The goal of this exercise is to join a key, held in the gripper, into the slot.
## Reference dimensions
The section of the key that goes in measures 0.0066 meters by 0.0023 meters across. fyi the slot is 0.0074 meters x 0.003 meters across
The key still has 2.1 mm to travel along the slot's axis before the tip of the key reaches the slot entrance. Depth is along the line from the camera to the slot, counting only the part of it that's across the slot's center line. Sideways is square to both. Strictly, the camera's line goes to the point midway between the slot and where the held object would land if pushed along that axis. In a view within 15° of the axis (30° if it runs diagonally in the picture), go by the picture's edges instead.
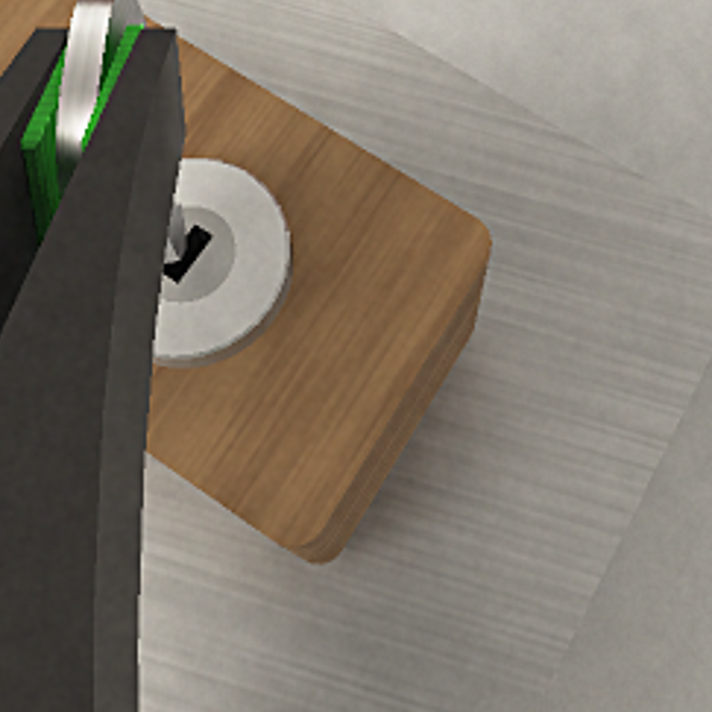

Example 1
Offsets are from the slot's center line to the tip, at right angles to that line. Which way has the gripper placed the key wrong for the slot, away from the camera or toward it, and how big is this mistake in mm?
Away from the camera, 1.2 mm.
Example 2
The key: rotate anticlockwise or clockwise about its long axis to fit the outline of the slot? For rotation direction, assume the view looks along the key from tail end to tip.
Clockwise
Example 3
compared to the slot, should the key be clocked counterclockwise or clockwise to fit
clockwise
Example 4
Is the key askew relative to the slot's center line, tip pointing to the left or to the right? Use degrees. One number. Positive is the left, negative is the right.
1
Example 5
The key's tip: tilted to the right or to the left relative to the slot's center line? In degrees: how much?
Left, 1°
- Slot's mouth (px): (186, 253)
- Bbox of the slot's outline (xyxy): [159, 223, 213, 283]
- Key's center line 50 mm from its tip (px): (92, 80)
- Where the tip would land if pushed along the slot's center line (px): (179, 247)
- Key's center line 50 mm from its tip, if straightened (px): (84, 90)
